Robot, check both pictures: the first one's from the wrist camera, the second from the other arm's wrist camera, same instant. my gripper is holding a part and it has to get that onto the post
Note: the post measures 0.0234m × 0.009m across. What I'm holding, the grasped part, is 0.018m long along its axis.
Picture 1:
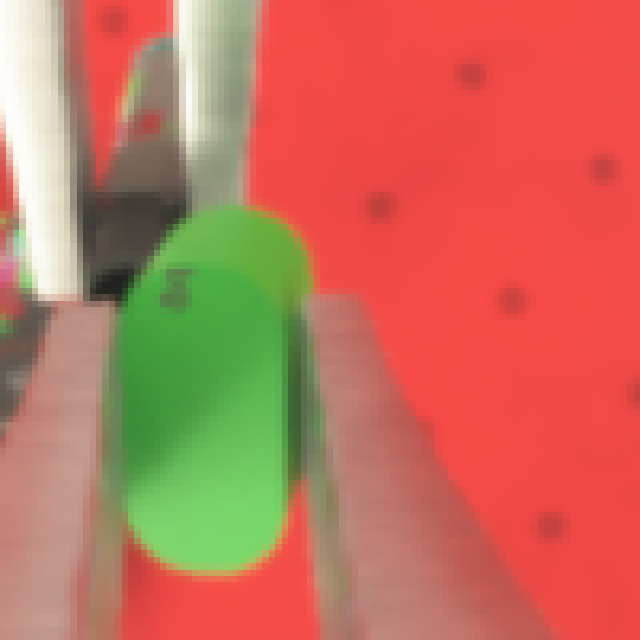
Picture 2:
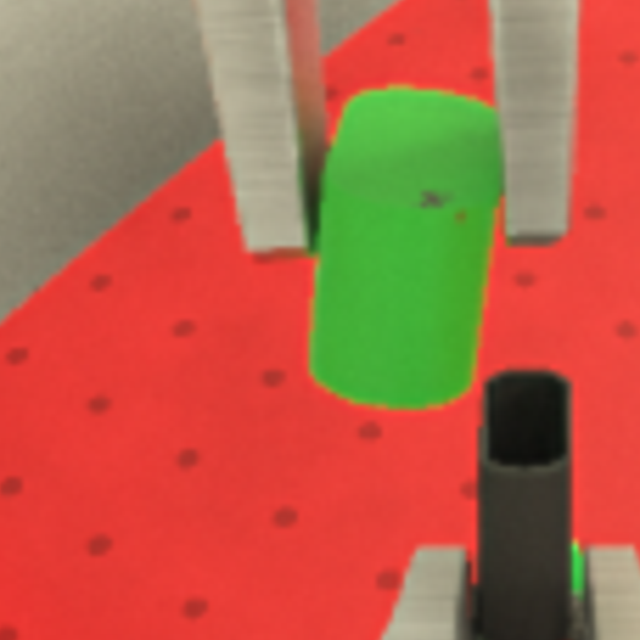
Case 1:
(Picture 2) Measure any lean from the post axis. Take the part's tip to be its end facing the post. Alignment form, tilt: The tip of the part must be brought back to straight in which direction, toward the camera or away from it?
The tip must be brought back 3.9° toward the camera.

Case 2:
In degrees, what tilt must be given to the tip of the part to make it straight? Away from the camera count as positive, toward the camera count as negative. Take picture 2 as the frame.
-3.9°

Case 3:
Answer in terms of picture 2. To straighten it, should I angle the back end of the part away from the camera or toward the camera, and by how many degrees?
Away from the camera, 3.9 degrees

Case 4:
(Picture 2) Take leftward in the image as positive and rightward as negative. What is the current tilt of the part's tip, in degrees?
7.9°

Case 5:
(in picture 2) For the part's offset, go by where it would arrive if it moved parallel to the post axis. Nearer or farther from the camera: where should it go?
farther

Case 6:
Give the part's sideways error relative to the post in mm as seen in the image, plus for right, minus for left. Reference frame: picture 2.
-11.7 mm
